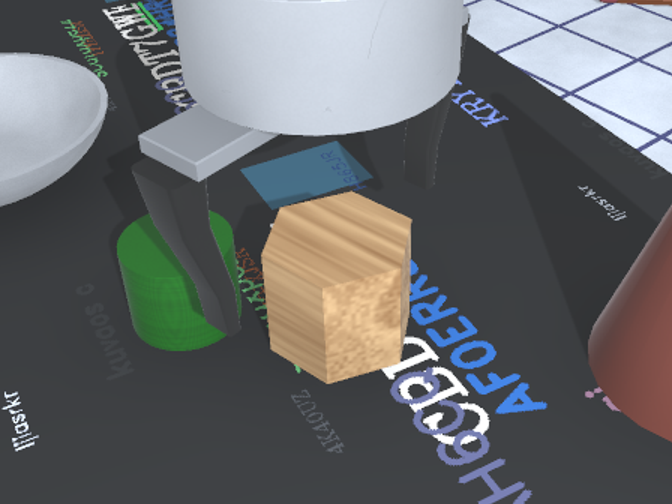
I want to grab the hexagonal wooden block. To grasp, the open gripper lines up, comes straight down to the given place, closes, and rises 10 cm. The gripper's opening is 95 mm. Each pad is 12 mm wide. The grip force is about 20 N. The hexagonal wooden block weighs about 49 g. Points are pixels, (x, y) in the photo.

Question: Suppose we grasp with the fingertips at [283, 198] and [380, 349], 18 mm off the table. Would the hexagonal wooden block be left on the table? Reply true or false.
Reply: false
